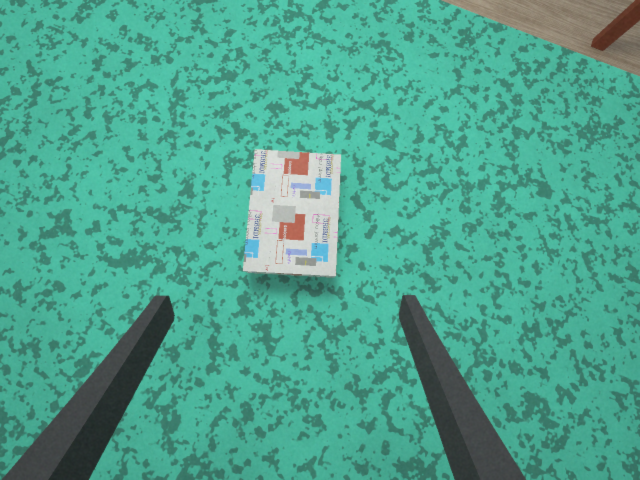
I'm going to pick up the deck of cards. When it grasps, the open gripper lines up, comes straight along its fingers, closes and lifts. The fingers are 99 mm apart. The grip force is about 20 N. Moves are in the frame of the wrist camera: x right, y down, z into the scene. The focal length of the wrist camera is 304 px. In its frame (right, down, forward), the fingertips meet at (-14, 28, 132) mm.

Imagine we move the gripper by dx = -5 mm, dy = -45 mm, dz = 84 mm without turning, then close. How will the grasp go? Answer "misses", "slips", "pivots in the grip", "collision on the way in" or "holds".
misses
